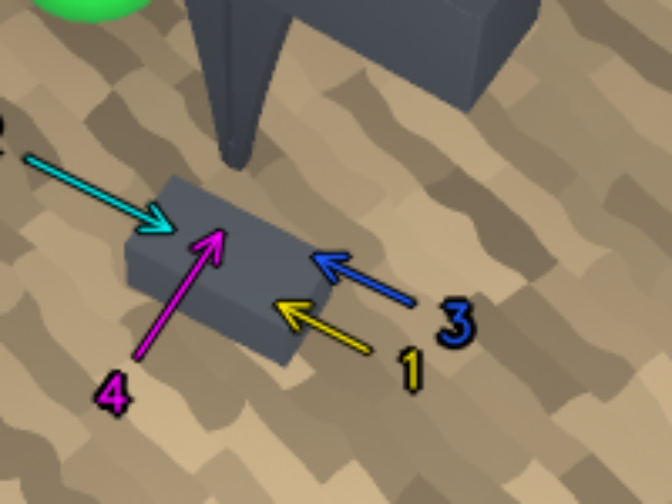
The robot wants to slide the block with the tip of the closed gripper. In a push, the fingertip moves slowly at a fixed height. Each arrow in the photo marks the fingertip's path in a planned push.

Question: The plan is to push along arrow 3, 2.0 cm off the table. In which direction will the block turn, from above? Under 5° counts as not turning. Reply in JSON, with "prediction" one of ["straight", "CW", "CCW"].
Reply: {"prediction": "CCW"}
